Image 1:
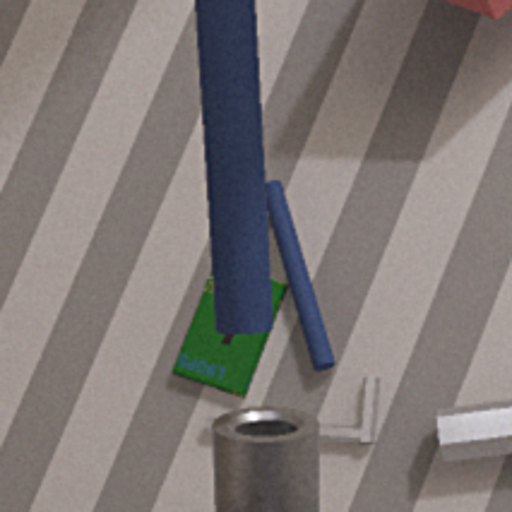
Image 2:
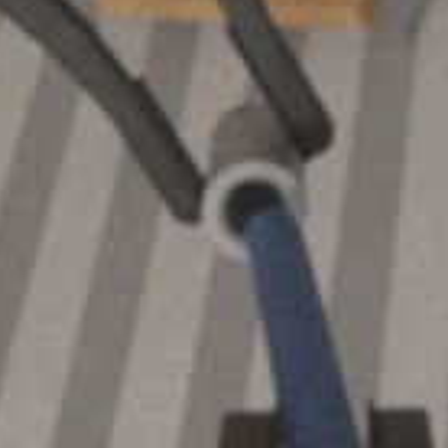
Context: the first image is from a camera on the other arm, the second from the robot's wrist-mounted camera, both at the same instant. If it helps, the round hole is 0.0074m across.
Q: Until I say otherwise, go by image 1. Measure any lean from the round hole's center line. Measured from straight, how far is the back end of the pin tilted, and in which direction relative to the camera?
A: 6°, away from the camera
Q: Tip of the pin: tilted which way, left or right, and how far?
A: 2° to the right
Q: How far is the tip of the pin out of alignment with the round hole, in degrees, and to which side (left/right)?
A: 2 degrees, right
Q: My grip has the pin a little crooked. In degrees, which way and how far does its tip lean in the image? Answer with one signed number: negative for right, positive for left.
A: -2°
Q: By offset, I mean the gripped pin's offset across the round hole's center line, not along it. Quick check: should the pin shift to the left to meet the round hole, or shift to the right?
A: It should shift to the right.
